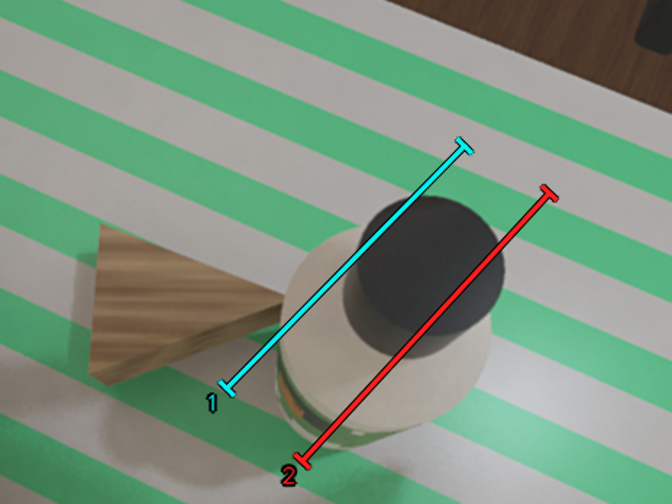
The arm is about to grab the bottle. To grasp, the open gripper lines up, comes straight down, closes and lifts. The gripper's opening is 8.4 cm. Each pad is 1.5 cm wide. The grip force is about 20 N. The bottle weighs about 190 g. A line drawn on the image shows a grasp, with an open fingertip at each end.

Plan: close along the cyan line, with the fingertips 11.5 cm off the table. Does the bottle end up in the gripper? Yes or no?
No
